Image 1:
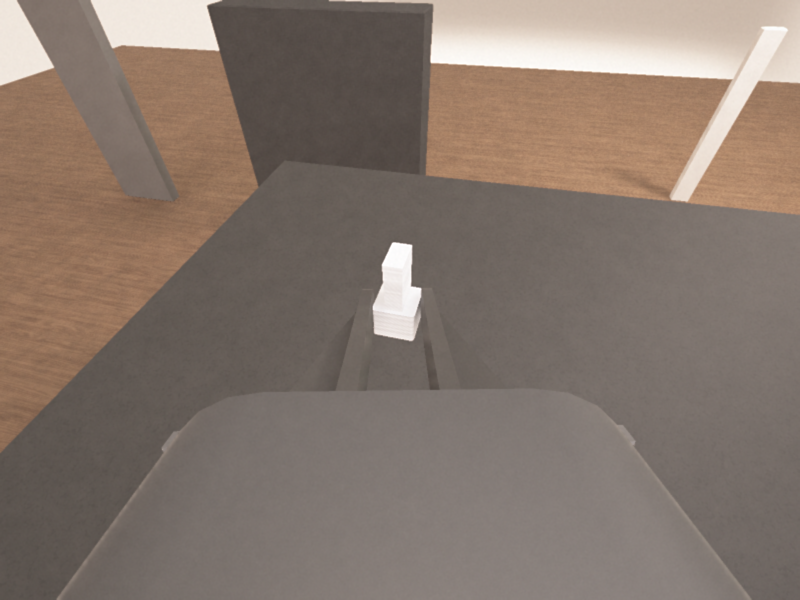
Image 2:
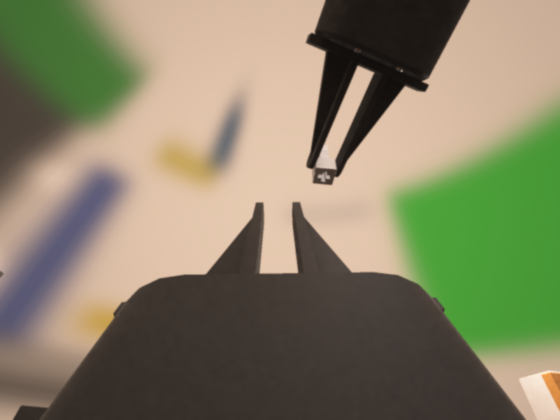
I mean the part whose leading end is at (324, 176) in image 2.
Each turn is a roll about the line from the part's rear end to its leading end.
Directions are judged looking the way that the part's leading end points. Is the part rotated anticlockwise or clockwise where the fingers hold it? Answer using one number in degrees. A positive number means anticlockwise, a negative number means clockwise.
-15
